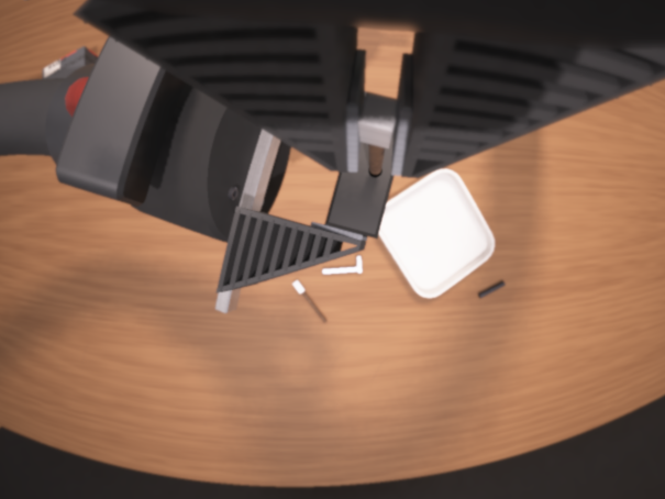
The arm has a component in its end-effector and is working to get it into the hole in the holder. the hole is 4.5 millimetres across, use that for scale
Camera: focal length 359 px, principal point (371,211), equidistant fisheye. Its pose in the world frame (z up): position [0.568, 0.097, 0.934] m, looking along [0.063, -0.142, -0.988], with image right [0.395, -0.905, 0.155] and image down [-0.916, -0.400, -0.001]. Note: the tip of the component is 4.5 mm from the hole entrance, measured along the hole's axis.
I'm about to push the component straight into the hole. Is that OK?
Yes. It's lined up and straight, so push it straight in.

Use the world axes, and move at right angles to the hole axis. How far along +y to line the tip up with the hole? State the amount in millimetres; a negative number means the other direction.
0.0

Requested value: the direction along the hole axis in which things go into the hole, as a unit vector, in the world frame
[0.00, -0.16, -0.99]

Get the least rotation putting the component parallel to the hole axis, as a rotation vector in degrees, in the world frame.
[0, 0, 0]

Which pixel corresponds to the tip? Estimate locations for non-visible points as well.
(375,168)

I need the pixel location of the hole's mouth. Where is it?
(375,170)

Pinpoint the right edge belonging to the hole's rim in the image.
(381,170)

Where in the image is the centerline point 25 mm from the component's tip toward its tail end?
(376,150)

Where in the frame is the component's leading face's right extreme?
(381,168)

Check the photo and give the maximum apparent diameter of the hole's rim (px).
13

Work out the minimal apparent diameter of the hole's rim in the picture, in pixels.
13

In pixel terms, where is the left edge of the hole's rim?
(368,170)

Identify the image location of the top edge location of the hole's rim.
(375,164)

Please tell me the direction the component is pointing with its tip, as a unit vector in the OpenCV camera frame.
[0.00, 0.06, 1.00]

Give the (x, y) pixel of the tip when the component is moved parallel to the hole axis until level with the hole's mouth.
(375,170)
